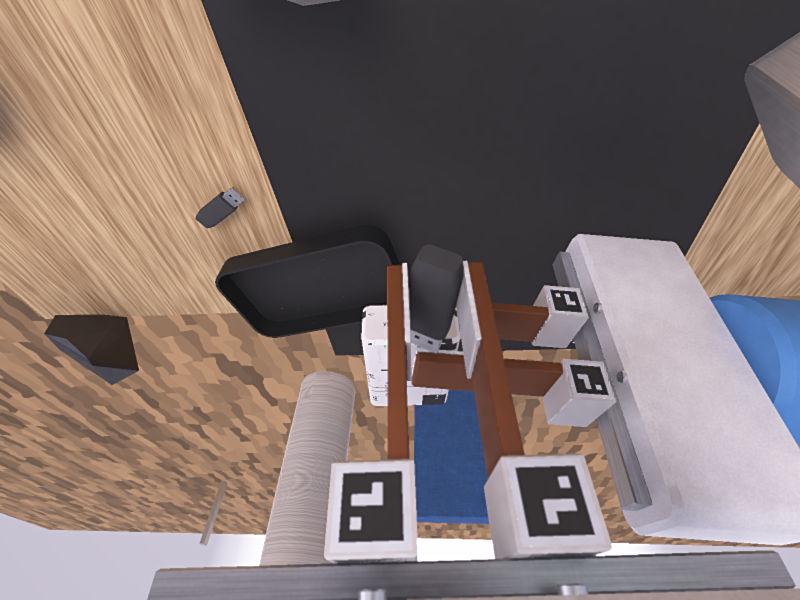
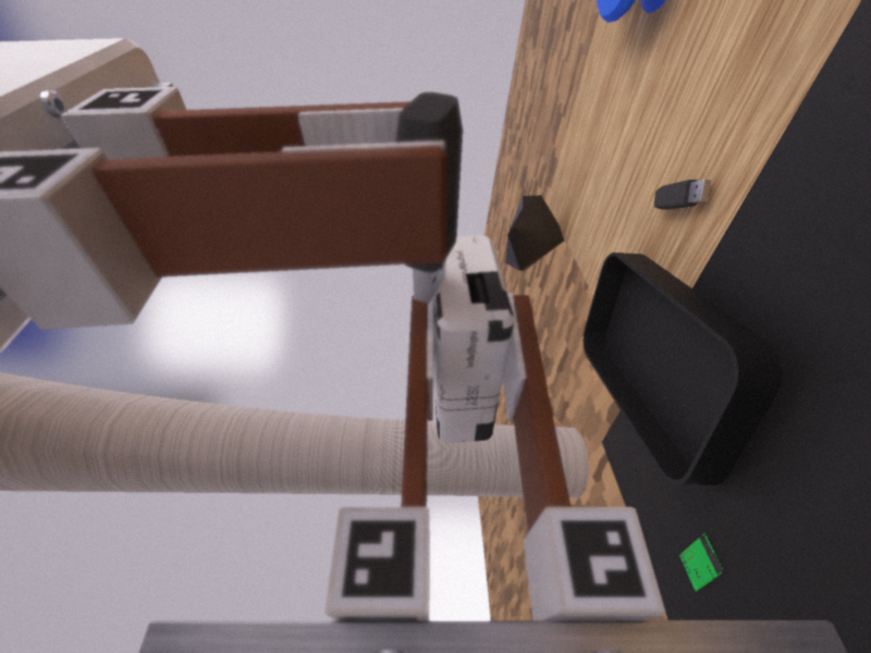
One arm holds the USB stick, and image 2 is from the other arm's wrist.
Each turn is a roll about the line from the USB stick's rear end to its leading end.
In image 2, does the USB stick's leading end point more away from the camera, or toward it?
away
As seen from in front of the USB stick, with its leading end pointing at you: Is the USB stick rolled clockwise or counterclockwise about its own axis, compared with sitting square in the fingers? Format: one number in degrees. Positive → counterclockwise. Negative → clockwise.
26.2
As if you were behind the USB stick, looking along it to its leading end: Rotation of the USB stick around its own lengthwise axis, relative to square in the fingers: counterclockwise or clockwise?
clockwise
